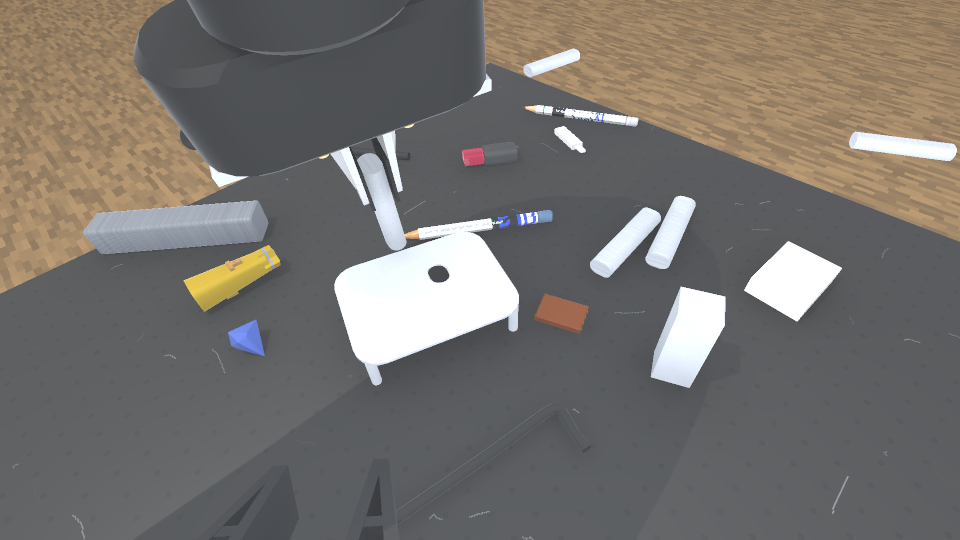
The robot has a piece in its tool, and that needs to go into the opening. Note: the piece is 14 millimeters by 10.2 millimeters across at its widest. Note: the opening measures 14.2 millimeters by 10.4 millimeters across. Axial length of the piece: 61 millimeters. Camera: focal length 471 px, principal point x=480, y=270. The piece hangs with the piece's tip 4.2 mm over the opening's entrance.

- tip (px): x=395, y=240
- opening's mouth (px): x=438, y=272
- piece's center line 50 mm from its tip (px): x=375, y=179
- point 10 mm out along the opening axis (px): x=436, y=259
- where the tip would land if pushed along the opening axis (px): x=397, y=246
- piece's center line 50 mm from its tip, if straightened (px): x=378, y=165
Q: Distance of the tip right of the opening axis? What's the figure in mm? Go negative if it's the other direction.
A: -19.6
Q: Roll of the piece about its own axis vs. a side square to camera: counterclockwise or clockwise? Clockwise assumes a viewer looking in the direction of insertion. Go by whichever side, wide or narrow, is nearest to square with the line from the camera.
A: counterclockwise
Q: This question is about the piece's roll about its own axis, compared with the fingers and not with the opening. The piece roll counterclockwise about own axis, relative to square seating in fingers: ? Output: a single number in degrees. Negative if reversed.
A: 7
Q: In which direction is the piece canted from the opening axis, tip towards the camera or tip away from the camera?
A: away
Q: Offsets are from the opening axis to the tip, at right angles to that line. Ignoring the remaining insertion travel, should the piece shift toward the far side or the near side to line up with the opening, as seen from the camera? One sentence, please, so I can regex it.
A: It should shift toward the near side.
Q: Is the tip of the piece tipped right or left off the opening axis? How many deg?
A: right, 3°
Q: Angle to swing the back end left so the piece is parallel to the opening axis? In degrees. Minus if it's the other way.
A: -3
